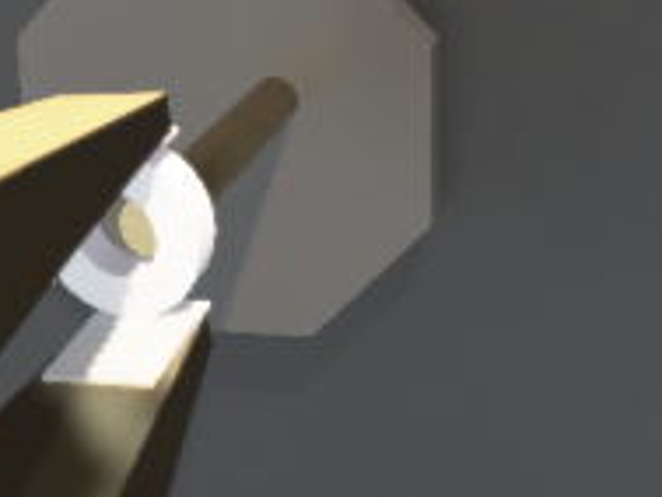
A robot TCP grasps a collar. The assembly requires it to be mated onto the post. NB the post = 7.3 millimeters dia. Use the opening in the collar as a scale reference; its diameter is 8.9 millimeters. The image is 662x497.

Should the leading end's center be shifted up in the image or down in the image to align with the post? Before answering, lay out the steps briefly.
Leading end at (134, 215), post at (150, 227)
Gap along the axis ≈ 11.2 mm
Pushed straight on, it lands at (169, 180)
Its miss has a component of 46.9 px up in the image
Scale that way ≈ 8.9 px/mm
Offset = 46.9 / 8.9 = 5.3 mm
Final answer: down
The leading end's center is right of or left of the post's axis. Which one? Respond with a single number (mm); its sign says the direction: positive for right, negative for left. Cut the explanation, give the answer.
+3.0
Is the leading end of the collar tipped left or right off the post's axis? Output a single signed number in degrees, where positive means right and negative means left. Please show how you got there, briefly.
Leading end at (134, 215)
10 mm back along its center line: (91, 259)
If it were straight, that would be at (97, 251)
The difference has a component of 7.4 px left
At about 9.71 px/mm, that's 7.4 / 9.71 = 0.8 mm
Its back end leans asin(0.8 / 10) = 5° that way, so its leading end points right
Final answer: +5
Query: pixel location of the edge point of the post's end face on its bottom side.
(154, 258)
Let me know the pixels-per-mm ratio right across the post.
8.4
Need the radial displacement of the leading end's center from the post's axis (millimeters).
6.1 mm
